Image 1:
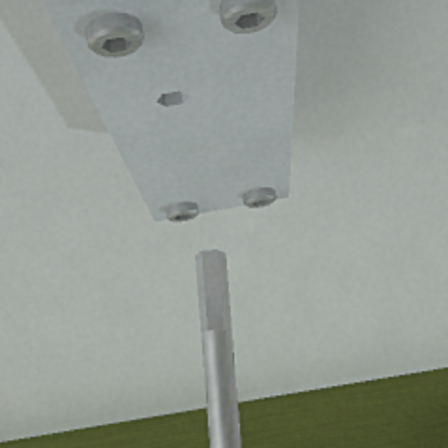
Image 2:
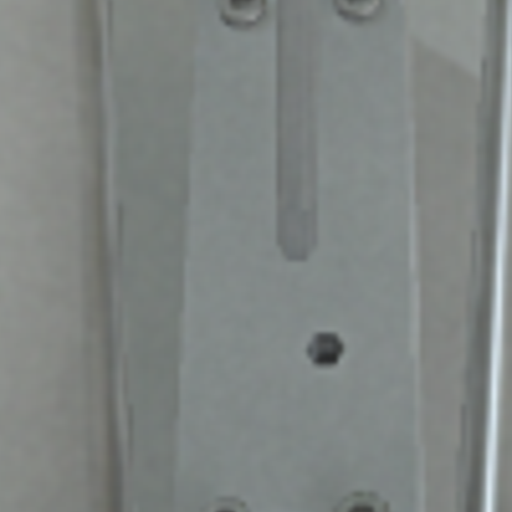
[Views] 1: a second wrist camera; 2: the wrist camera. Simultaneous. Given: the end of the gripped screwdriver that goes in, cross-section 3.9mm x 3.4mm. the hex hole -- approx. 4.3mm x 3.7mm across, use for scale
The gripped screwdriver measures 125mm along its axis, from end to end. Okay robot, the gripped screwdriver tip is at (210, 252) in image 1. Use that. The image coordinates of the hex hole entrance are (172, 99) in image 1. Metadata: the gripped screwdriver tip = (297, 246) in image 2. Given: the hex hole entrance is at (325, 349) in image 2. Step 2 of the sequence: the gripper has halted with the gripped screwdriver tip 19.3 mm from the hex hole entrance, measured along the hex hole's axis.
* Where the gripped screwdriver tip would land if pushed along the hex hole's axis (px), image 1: (182, 101)
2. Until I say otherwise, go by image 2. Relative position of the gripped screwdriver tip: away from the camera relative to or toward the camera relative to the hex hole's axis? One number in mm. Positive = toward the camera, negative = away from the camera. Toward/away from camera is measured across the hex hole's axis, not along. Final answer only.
-1
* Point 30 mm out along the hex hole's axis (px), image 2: (296, 202)
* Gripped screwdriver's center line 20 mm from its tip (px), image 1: (222, 411)
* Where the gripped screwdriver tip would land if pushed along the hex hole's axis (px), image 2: (315, 338)
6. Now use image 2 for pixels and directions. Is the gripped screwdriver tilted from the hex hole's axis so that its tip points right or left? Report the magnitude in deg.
Left, 5.9°
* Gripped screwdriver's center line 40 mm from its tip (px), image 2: (298, 15)
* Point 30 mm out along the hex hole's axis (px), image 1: (216, 336)
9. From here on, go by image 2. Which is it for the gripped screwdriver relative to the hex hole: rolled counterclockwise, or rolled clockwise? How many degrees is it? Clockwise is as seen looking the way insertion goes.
Hard to tell from this view: probably between 25.0° clockwise and 4.0° counterclockwise. A closer look or another angle would help.
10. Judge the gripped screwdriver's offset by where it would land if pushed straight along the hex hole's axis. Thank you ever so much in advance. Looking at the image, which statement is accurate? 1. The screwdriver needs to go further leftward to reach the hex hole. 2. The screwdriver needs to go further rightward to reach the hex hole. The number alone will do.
2
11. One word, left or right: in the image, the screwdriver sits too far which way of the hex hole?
left
